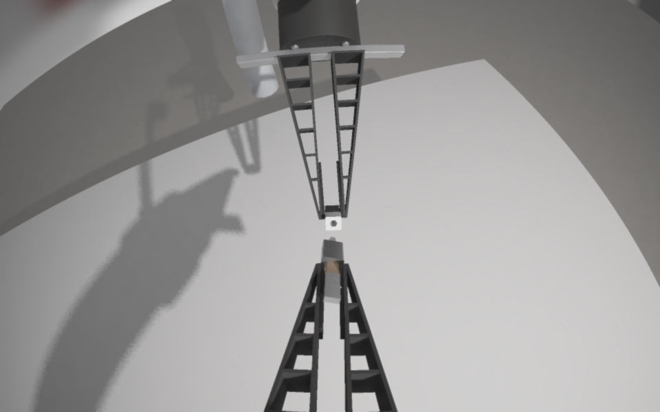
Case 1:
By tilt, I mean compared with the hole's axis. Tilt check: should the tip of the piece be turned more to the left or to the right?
left

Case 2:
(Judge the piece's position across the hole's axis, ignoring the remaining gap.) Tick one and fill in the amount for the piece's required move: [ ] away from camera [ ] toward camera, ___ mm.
Away from camera, 2 mm

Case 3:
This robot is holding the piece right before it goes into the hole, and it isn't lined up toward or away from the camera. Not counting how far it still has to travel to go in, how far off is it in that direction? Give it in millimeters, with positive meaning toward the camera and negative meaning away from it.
+2 mm

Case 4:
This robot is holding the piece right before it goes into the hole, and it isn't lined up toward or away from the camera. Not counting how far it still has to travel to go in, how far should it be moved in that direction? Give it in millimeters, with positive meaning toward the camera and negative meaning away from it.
-2 mm

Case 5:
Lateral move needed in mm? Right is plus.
2 mm

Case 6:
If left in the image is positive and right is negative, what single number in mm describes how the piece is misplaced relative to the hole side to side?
+2 mm

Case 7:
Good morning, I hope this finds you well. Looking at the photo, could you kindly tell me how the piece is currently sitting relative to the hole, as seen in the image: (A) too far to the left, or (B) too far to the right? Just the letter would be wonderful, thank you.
A
